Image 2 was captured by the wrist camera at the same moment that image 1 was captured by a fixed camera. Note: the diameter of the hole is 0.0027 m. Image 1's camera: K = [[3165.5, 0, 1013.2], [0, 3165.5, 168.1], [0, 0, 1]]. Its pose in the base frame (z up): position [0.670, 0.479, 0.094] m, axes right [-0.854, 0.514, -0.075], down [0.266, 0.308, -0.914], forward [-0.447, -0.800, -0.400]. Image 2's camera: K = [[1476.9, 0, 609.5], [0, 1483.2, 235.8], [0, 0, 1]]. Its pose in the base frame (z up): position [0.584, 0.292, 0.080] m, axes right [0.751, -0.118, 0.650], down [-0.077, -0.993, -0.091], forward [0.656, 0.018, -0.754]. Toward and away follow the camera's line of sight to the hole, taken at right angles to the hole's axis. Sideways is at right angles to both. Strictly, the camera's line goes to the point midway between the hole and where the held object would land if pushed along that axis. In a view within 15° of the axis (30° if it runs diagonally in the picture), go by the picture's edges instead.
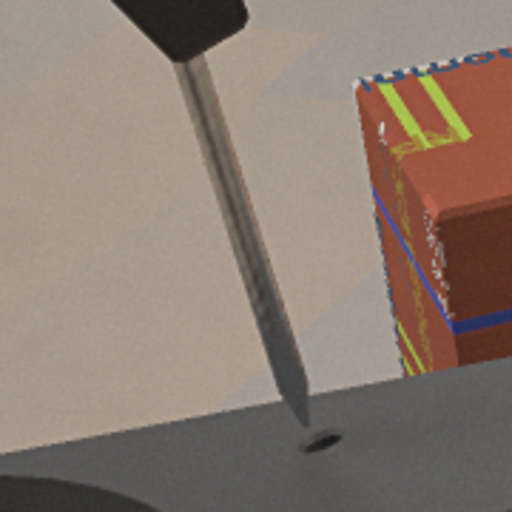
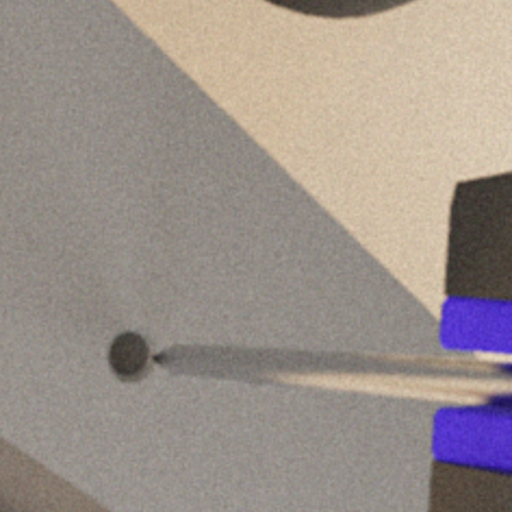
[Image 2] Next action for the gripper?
Swing the held nail's tail end 2 degrees toward the bottom of the picture and 4 degrees away from the viewer, pivoting on its tip. Move the held nail 0.6 mm toward the viewer. Then slide it straight in.
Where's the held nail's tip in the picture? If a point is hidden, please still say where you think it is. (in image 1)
(306, 426)
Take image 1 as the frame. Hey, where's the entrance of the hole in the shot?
(321, 440)
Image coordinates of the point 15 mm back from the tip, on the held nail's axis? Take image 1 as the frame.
(241, 226)
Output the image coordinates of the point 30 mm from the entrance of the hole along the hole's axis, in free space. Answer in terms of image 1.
(156, 35)
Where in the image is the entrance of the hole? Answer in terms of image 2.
(132, 354)
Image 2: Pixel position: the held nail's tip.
(153, 357)
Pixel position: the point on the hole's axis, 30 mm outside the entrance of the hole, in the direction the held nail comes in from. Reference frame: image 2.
(500, 407)
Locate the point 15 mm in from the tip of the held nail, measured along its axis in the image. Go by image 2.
(303, 369)
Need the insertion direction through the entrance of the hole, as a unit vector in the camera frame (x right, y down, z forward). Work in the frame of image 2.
[-0.77, -0.03, 0.64]
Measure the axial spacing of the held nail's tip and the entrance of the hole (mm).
1.3
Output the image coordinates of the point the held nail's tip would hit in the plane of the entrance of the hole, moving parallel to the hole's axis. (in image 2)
(141, 356)
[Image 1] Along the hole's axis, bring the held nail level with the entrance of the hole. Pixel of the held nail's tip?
(313, 443)
